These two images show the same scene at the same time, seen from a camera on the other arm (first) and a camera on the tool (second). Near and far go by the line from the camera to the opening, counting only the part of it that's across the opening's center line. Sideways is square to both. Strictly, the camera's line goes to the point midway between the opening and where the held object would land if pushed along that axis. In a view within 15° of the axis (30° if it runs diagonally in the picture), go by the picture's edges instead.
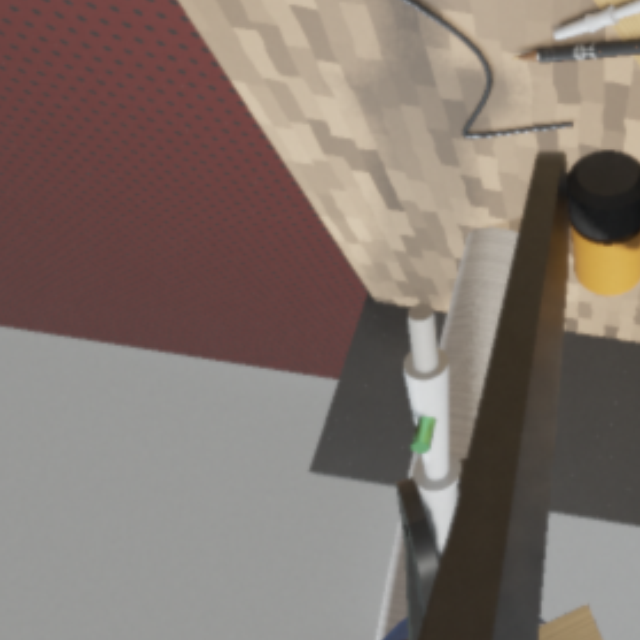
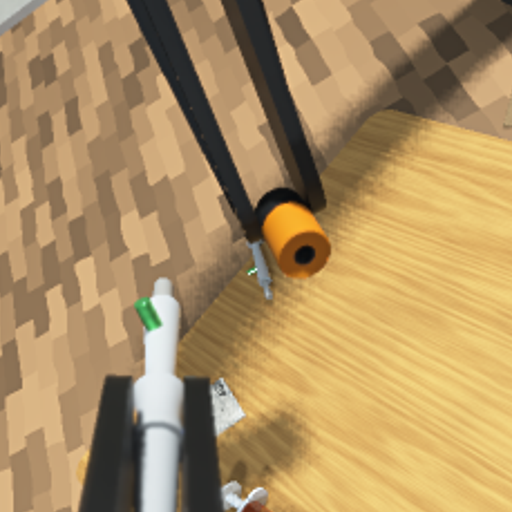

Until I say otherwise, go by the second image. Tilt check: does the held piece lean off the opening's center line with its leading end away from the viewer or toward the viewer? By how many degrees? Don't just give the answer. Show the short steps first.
Leading end at (163, 286)
50 mm back along its center line: (158, 408)
If it were straight, that would be at (203, 435)
The difference has a component of 39.1 px toward the viewer
At about 4.46 px/mm, that's 39.1 / 4.46 = 8.8 mm
Its tail end leans asin(8.8 / 50) = 10° that way, so its leading end points away from the viewer
So: Away, 10°
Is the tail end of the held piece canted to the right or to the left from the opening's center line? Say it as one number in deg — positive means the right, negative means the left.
-5
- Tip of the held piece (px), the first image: (420, 312)
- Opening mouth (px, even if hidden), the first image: (609, 267)
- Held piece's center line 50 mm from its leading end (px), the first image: (438, 479)
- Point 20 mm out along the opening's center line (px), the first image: (610, 328)
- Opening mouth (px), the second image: (304, 255)
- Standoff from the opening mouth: 0.5 mm
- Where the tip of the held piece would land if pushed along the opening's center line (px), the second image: (163, 285)
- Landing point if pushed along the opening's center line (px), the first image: (420, 310)
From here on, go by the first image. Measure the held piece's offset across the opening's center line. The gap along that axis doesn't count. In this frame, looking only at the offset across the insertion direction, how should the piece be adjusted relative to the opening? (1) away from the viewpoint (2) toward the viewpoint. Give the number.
1
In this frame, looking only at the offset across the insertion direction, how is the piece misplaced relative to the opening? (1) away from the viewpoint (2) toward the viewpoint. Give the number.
2
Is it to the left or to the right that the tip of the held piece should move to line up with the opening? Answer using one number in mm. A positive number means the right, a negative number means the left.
32.5
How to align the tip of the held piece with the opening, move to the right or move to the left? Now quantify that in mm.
Right, 32.5 mm
